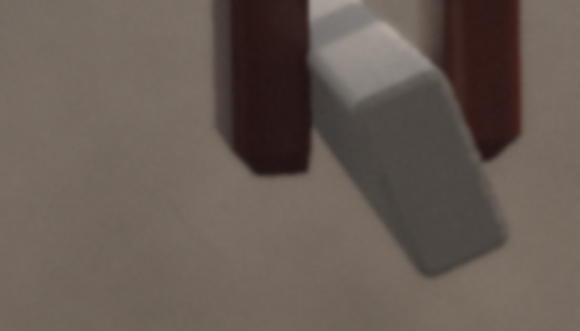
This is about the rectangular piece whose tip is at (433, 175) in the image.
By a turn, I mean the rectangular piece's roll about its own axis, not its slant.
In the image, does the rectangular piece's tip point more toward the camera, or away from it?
Toward

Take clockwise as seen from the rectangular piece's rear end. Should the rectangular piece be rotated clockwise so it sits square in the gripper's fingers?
No

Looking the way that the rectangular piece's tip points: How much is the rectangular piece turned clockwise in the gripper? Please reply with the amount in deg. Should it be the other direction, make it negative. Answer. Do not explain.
21.4
